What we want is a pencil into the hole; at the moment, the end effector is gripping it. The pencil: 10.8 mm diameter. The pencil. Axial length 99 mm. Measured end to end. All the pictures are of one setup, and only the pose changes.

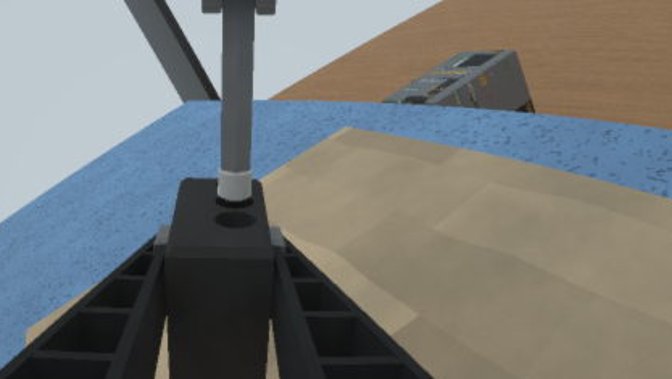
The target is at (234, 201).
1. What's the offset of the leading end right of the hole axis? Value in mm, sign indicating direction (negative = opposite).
0
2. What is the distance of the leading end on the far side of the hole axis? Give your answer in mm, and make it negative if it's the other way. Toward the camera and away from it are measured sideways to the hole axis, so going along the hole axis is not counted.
0
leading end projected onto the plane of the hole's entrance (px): (234, 201)
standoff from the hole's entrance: 2 mm

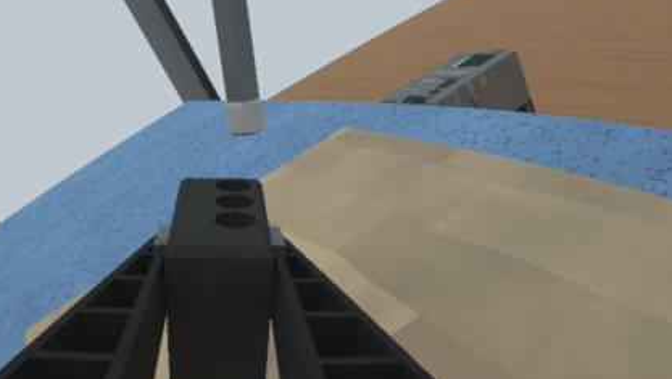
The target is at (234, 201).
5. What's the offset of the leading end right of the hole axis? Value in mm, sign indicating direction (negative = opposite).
3
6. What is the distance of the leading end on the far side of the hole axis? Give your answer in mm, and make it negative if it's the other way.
-10
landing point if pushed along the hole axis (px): (244, 214)
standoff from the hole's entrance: 26 mm

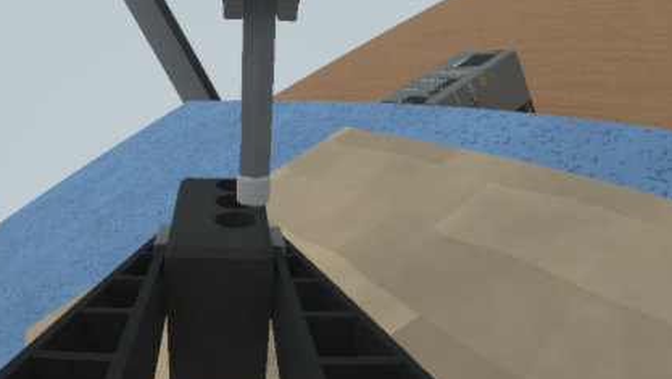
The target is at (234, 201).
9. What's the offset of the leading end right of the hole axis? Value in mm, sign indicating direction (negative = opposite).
6
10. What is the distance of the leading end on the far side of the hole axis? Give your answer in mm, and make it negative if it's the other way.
-1
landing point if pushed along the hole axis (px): (253, 202)
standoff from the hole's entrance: 0 mm

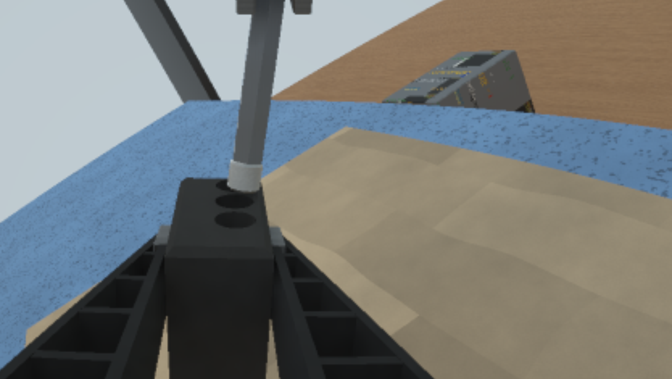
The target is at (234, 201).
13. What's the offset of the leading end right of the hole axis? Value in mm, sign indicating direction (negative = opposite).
3
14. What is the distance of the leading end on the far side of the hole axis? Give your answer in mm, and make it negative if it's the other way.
5
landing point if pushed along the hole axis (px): (242, 195)
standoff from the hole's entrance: 2 mm

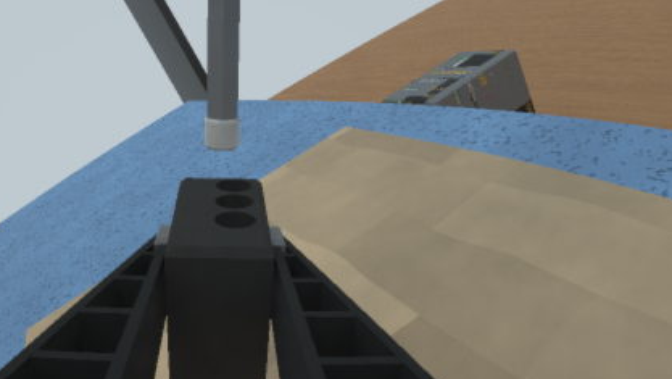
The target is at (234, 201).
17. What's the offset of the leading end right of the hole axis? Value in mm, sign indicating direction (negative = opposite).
-4
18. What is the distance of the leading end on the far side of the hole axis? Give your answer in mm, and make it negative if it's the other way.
0
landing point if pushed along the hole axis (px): (221, 200)
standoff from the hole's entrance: 18 mm

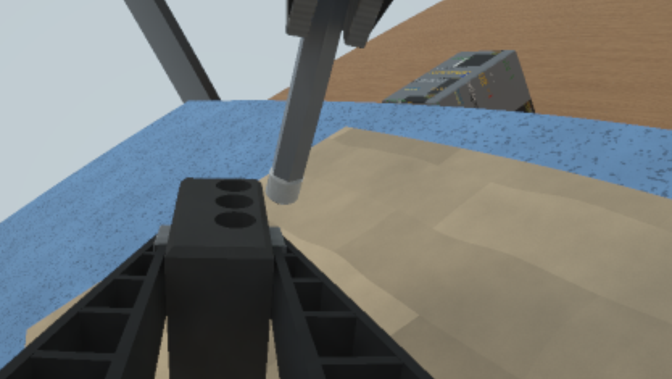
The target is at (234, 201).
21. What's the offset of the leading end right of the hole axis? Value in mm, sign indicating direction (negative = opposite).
15
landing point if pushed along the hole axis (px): (280, 203)
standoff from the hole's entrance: 3 mm

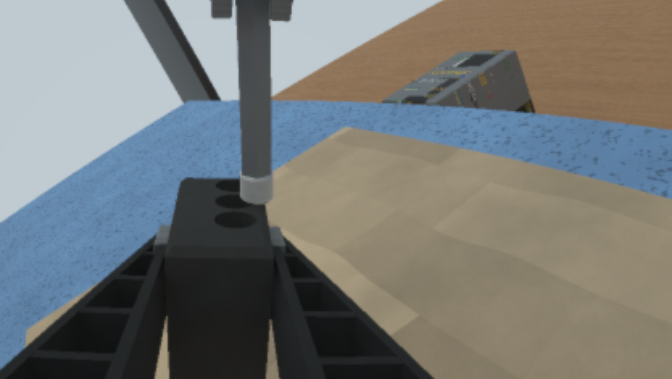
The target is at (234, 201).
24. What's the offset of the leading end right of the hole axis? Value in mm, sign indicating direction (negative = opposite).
7
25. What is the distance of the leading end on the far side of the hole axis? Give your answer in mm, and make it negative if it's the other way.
1
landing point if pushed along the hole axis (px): (256, 200)
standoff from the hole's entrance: 1 mm
